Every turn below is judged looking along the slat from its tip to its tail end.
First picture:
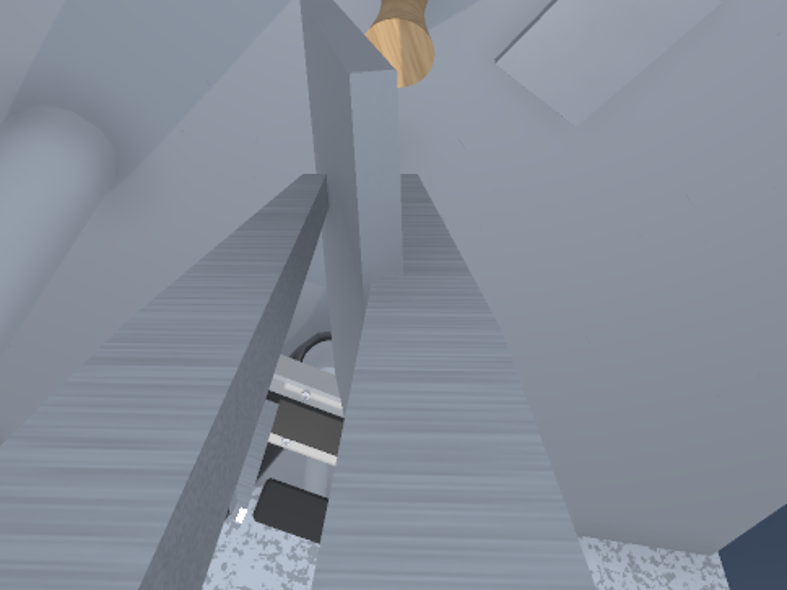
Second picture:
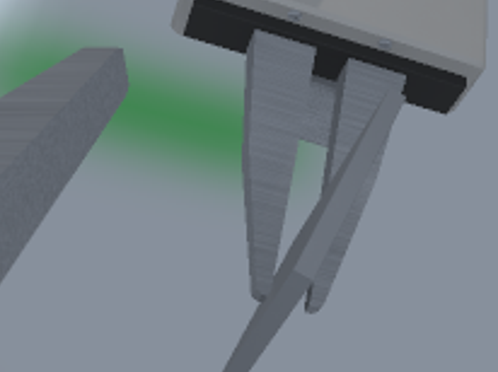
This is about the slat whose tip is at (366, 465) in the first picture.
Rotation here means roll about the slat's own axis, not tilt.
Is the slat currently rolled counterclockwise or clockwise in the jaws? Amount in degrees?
17 deg clockwise
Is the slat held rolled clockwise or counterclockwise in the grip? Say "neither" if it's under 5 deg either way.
clockwise
